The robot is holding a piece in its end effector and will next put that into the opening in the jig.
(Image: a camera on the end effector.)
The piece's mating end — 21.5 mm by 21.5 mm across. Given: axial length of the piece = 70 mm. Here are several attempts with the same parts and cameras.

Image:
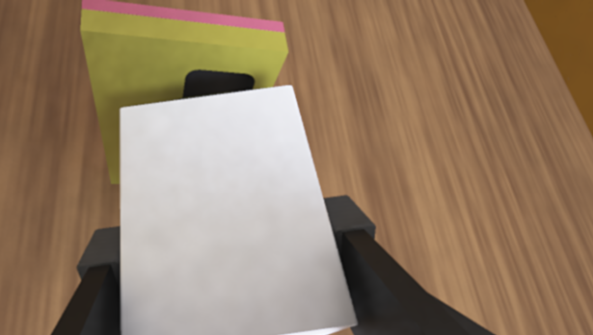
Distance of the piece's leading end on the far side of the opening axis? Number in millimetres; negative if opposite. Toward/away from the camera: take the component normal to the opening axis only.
-0.3
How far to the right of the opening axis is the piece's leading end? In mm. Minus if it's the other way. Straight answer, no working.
-3.1
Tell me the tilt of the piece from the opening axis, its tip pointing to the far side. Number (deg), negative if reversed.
0.7

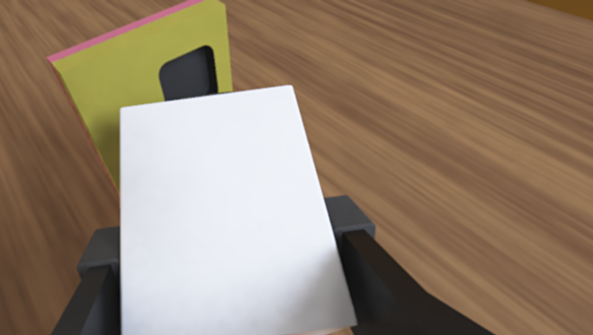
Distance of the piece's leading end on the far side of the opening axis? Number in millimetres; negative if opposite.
-2.9
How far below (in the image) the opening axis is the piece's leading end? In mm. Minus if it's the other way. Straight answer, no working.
4.6
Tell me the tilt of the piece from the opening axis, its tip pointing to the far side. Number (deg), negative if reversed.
3.5

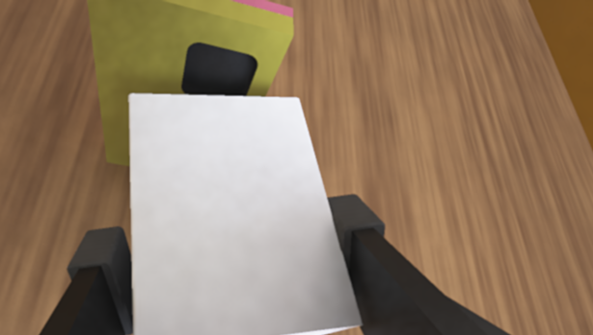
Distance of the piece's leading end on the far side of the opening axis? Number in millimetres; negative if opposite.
4.8
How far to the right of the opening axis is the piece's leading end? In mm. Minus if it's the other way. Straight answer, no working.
-1.9
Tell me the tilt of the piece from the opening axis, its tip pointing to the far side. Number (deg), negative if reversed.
-2.3

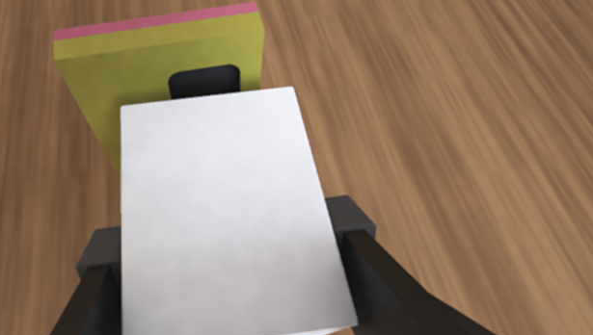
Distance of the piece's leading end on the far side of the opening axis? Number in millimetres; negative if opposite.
3.3
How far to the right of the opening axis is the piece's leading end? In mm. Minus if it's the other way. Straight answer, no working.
-0.6
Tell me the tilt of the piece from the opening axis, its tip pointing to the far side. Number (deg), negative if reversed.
-3.0

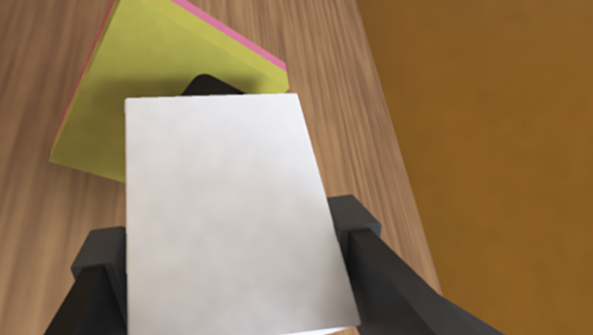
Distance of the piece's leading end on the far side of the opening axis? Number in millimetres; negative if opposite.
-5.0
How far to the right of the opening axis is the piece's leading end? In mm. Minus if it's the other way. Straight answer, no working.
-1.0
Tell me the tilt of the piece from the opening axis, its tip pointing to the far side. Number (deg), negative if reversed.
-3.5

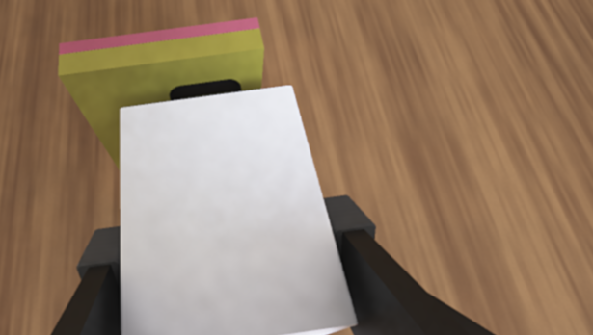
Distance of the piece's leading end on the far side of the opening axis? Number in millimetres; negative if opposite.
0.0
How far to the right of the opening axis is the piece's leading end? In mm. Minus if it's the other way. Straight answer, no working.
0.0
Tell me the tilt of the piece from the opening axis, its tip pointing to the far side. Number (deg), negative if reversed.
0.0

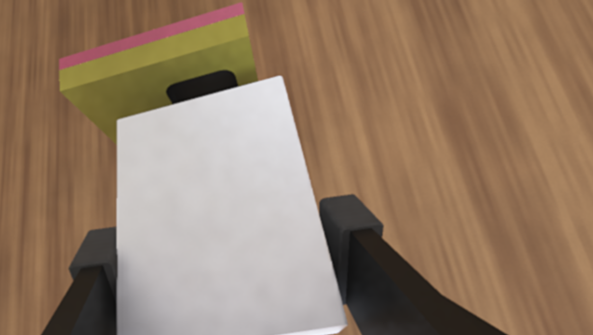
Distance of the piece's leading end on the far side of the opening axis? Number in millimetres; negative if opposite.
0.1
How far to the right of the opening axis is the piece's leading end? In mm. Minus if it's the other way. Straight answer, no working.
0.0
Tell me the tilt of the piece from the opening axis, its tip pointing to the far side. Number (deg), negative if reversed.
3.6

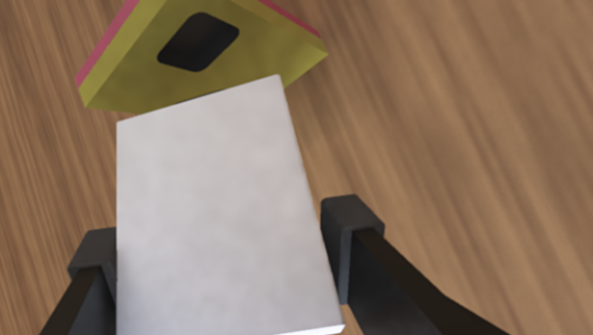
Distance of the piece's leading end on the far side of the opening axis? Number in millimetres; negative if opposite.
3.7
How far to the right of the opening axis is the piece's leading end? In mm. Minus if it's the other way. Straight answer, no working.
-5.3
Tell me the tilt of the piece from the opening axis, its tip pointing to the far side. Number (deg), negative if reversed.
14.9
